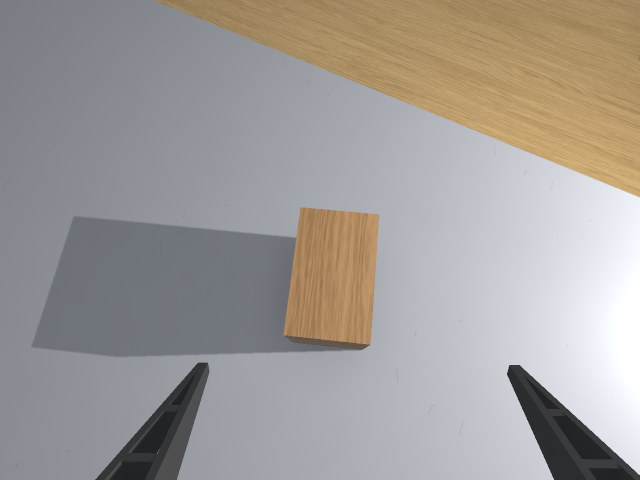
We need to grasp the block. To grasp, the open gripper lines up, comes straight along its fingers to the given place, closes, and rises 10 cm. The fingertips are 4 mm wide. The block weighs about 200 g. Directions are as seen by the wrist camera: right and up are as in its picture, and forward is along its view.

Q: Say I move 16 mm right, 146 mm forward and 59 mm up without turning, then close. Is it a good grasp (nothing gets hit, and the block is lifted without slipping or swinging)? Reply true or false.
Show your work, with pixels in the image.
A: Open fingertips: (287, 222) and (434, 222)
Their height above the table: 57 mm
Way in: clear.
The fingers overlap it by 20 mm from their tips.
Width at the pads: 59 mm
Once gripped, the pads press on it about 10° from head-on.
Weight: about 200 g
Center of mass: (332, 283)
The pads can hold that.
Answer: true

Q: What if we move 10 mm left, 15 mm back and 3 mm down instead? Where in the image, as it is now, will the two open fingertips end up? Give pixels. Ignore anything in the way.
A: (164, 392) and (498, 395)

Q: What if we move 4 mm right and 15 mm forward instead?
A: (230, 354) and (499, 356)

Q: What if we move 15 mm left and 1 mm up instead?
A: (166, 363) and (464, 366)

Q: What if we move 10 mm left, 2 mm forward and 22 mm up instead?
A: (182, 303) and (475, 304)
